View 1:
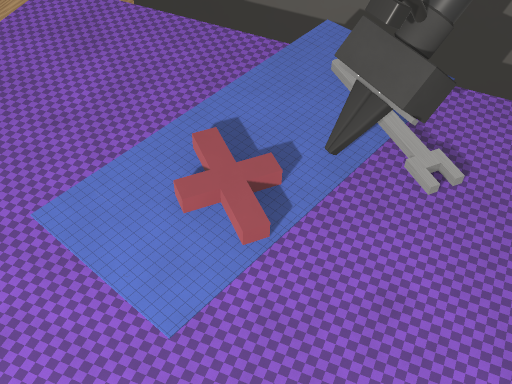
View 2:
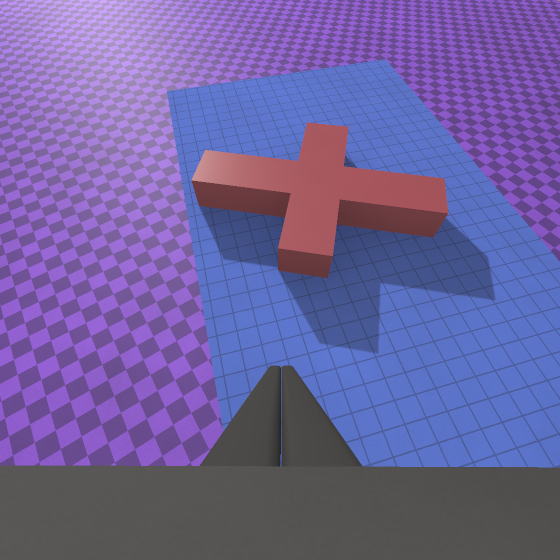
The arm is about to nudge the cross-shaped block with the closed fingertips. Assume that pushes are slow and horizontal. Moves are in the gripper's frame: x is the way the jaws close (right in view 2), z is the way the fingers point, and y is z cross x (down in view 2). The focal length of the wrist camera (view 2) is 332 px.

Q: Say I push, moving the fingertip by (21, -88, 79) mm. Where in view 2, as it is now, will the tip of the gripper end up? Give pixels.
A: (314, 189)

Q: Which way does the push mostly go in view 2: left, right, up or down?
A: up

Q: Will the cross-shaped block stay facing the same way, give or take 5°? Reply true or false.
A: true
